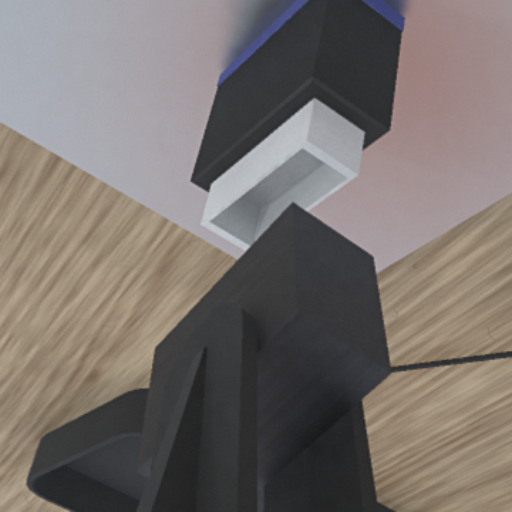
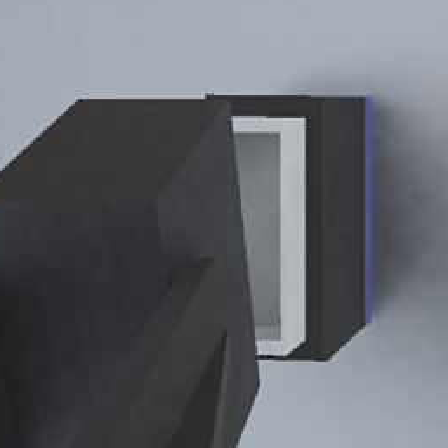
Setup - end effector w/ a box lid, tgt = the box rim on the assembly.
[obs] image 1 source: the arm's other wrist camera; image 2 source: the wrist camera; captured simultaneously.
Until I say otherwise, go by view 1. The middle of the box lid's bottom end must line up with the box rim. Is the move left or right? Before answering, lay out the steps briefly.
Leading end at (260, 302), box rim at (275, 200)
Gap along the axis ≈ 22.6 mm
Pushed straight on, it lands at (280, 208)
Its miss has a component of 6.2 px right
Scale that way ≈ 5.15 px/mm
Offset = 6.2 / 5.15 = 1.2 mm
=> Left
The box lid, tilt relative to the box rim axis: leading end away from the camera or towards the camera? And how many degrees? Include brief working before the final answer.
If it were straight, the box lid would be seen about 56° from end-on
It's seen about 38° from end-on
Its back end leans 56 - 38 = 18° towards the camera, so its leading end points away from the camera
=> 18 deg away
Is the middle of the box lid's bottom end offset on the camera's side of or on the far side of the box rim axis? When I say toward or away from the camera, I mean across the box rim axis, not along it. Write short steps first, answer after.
View 1: leading end at (260, 302), box rim at (275, 200)
View 2: leading end at (175, 248), box rim at (243, 236)
Let g be the gap along the axis, d the offset away from view 1's camera, and s the offset to the right in view 1
s ≈ 1.2 mm
In view 1 it looks 18.4 mm out along the axis: 0.77 g + 0.64 d = 18.4
In view 2 it looks -1.6 mm across the axis (down is positive): -0.99 d + 0.15 s = -1.6
Solving: g = 22.4 mm, d = 1.8 mm
=> Far side
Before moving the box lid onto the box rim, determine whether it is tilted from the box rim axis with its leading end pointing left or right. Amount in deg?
7 deg left
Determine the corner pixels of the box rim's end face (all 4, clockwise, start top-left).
(200, 224), (306, 140), (358, 174), (249, 252)
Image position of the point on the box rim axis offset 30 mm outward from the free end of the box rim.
(248, 330)
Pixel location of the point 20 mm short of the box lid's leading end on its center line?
(260, 378)
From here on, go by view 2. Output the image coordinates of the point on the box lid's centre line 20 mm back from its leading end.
(124, 328)
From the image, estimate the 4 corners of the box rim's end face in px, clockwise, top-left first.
(201, 117), (285, 118), (286, 355), (203, 353)
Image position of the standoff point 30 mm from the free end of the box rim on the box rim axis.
(168, 264)
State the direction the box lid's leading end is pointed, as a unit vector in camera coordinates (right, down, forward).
[0.00, -0.39, 0.92]
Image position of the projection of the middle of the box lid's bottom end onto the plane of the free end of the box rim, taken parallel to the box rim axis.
(230, 229)
